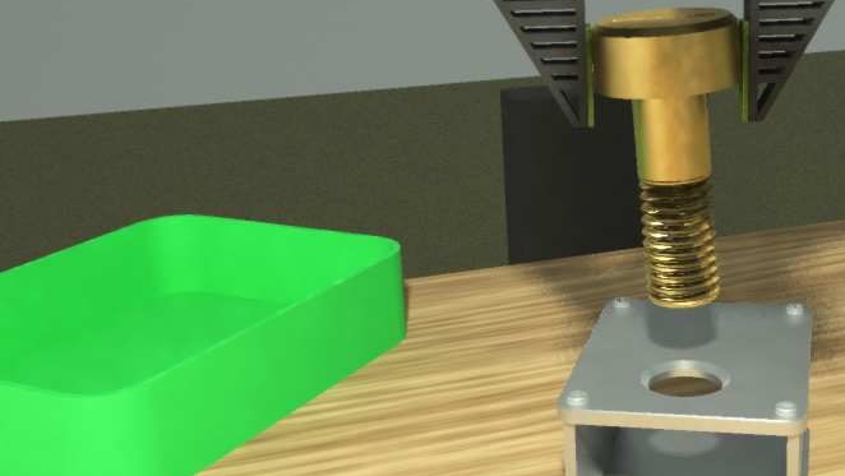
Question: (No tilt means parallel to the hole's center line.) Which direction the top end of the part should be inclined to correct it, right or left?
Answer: It should be inclined to the right.

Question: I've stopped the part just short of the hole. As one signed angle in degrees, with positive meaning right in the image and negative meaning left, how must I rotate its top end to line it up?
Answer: 4°

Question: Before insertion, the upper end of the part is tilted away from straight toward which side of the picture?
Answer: Left
